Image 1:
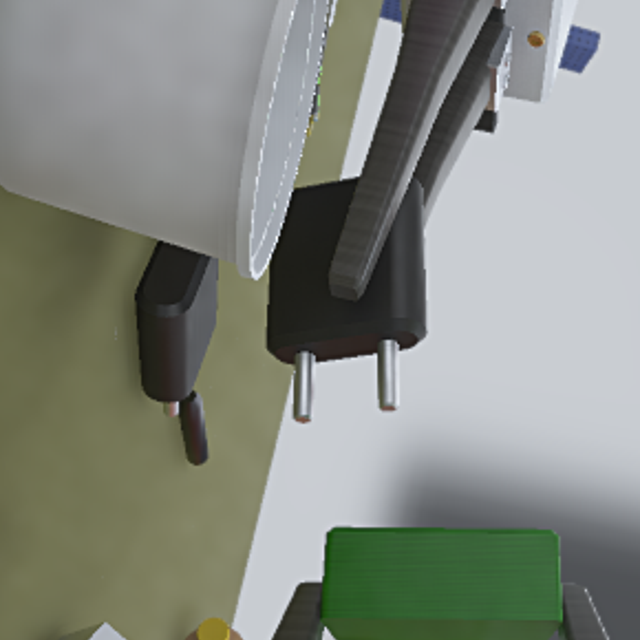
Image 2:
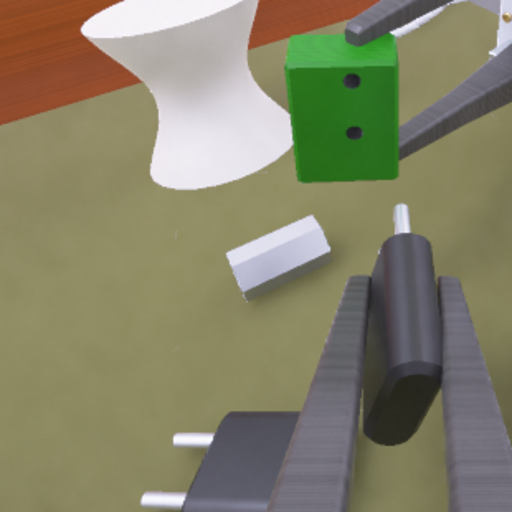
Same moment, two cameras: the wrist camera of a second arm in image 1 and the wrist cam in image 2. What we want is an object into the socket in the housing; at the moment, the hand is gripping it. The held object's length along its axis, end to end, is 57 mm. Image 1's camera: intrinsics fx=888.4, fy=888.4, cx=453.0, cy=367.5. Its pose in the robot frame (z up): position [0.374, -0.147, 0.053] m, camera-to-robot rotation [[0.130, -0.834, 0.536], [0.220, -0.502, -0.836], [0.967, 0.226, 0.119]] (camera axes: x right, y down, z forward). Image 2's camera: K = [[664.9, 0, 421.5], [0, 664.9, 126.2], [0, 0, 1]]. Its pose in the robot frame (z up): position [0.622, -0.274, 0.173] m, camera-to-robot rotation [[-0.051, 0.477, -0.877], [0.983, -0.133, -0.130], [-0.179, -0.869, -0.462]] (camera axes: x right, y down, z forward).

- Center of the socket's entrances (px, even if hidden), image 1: (477, 543)
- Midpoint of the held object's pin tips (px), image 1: (345, 414)
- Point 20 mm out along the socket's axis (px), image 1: (476, 453)
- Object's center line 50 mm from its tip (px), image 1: (347, 216)
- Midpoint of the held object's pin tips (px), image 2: (392, 229)
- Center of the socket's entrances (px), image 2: (353, 107)
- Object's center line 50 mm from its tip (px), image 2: (401, 384)
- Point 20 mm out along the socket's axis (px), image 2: (353, 148)
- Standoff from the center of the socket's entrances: 24 mm
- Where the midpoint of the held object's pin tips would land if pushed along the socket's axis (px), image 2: (389, 177)
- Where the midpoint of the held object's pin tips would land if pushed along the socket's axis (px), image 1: (338, 529)
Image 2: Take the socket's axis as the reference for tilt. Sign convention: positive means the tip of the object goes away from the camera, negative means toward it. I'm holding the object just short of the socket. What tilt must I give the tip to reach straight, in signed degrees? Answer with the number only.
3
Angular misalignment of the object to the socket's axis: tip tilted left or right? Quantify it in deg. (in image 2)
0°
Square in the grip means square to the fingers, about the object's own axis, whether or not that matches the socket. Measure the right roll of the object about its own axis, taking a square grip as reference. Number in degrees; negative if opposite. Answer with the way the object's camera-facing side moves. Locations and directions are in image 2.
14
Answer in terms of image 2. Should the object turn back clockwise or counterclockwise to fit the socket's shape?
counterclockwise
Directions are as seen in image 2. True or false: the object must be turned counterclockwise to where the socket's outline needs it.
True
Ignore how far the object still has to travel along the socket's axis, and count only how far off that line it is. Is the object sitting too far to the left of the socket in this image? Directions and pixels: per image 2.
No
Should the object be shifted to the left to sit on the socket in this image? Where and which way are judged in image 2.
Yes
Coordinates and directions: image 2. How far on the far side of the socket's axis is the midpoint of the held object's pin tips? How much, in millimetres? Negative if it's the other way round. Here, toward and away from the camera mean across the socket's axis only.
28
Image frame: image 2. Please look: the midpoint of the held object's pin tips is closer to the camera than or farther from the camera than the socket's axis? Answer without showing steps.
Farther
